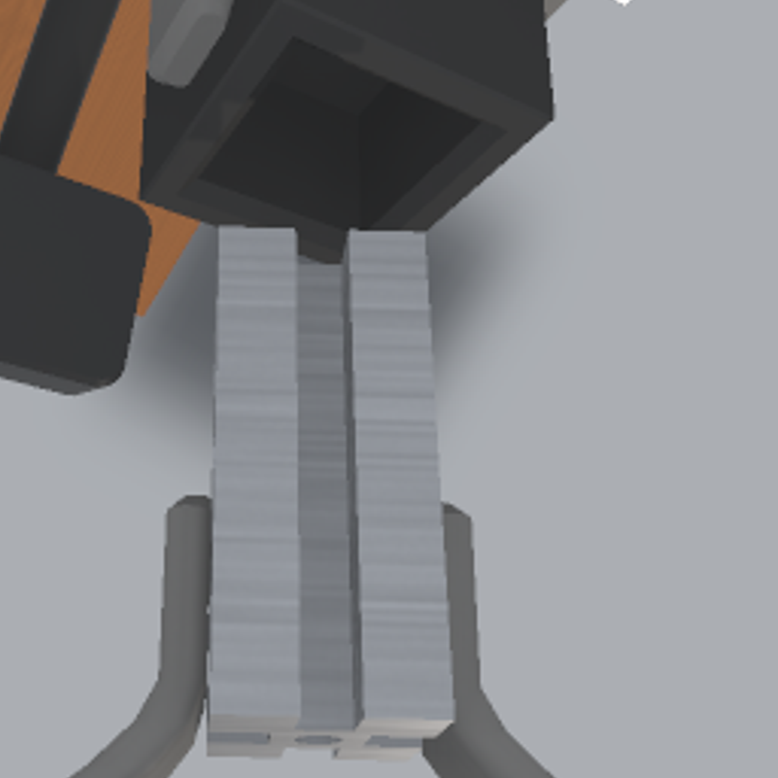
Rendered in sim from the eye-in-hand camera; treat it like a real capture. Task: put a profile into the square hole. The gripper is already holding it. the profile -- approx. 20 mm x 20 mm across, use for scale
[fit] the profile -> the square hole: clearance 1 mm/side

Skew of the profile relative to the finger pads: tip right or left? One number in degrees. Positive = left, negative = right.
1
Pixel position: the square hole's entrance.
(334, 164)
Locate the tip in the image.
(311, 289)
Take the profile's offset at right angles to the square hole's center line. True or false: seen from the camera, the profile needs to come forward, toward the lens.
True
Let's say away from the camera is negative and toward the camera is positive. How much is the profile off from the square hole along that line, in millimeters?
-3.3 mm
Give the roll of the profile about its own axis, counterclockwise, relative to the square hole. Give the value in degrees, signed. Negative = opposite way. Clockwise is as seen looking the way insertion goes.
26
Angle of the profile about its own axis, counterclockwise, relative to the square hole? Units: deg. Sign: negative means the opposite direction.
26
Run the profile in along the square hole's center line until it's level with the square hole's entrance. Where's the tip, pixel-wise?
(310, 186)
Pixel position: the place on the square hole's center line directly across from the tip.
(335, 269)
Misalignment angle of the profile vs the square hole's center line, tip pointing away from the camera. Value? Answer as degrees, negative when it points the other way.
1
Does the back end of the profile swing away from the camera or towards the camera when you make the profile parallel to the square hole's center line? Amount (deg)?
1° away
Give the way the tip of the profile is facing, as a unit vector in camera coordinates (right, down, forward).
[0.02, -0.94, 0.35]
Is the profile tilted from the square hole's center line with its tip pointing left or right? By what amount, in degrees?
1° left
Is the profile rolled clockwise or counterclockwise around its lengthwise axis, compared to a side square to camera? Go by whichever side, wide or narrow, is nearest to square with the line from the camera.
Clockwise
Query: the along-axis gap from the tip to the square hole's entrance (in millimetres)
13.3
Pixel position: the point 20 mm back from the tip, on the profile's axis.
(313, 459)
